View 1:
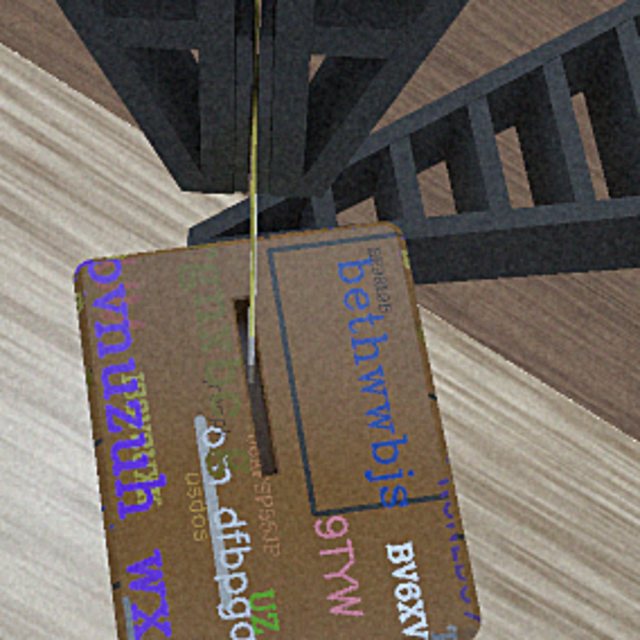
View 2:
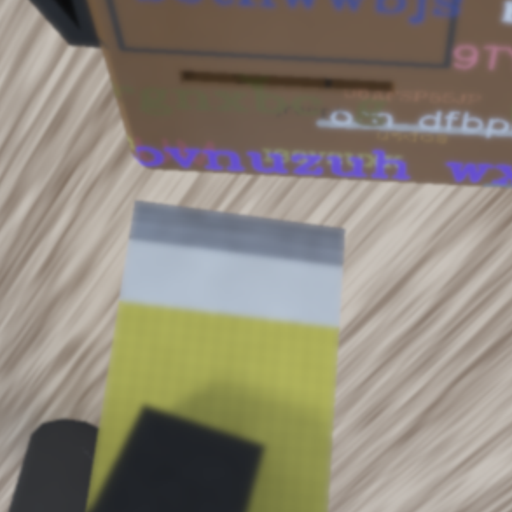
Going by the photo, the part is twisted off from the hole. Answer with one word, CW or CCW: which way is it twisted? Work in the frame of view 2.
CW
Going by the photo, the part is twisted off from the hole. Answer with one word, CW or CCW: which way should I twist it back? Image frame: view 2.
CCW
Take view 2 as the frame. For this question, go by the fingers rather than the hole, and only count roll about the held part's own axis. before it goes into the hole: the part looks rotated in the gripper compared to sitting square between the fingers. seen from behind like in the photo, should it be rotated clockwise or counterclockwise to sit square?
clockwise
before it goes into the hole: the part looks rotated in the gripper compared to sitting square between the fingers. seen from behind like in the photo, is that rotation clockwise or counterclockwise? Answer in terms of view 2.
counterclockwise
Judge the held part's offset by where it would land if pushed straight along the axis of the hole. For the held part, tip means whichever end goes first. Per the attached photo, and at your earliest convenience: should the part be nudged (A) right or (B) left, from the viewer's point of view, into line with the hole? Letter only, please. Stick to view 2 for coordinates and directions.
A
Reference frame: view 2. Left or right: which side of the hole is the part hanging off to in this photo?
left
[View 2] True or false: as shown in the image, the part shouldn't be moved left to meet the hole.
True
